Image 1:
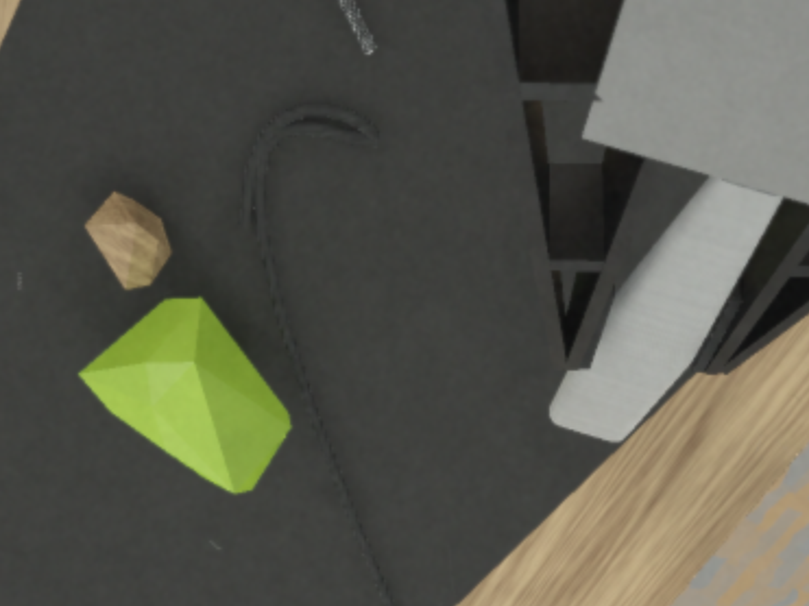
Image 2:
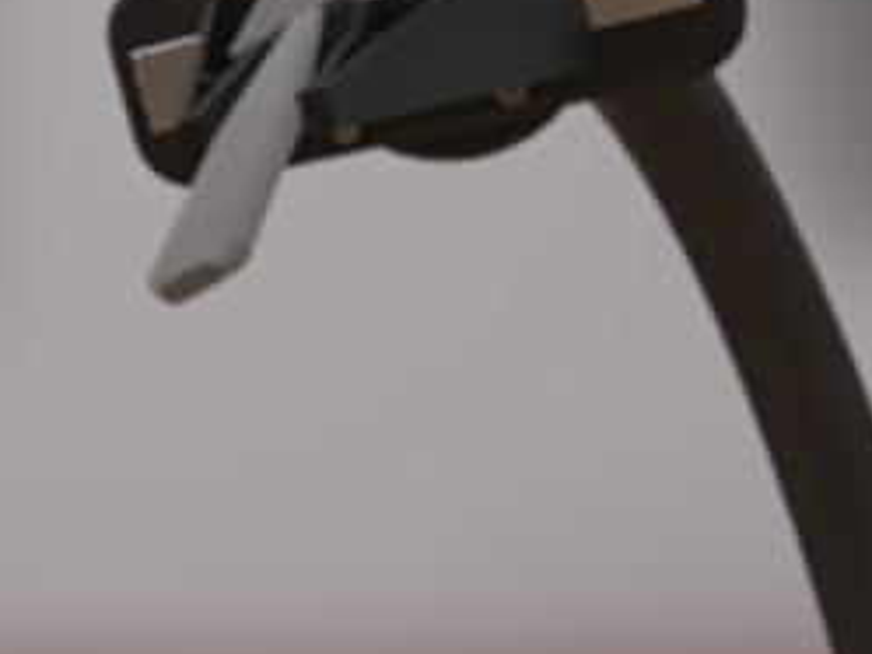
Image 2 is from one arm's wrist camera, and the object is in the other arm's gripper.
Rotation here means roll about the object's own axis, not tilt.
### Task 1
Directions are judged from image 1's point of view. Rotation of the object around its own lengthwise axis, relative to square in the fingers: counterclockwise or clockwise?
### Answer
clockwise
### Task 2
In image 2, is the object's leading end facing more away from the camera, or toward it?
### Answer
toward
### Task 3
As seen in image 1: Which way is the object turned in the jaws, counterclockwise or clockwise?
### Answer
clockwise
